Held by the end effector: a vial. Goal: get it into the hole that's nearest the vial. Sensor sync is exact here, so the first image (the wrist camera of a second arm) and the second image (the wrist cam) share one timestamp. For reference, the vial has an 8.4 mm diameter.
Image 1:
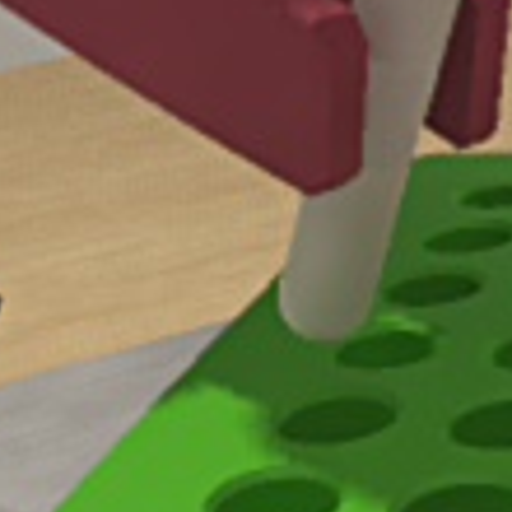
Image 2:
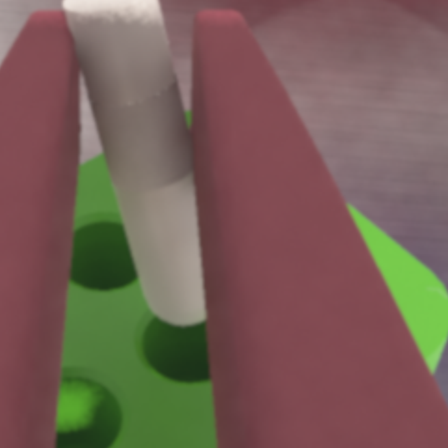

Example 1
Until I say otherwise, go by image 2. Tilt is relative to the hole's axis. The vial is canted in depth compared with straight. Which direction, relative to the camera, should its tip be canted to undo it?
Away from the camera
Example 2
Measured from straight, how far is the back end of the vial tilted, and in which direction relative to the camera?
16°, away from the camera
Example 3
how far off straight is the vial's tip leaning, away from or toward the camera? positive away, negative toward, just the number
-16°
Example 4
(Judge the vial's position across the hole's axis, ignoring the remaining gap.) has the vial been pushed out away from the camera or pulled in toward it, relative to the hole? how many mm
pulled in toward the camera, 1.9 mm
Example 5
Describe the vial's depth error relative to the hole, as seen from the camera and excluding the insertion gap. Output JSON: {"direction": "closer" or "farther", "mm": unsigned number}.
{"direction": "closer", "mm": 1.9}
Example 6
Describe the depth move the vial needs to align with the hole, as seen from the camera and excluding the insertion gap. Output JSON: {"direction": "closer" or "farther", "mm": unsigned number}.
{"direction": "farther", "mm": 1.9}
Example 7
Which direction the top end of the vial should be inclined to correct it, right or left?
It should be inclined to the right.
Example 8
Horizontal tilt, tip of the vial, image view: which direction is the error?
Right
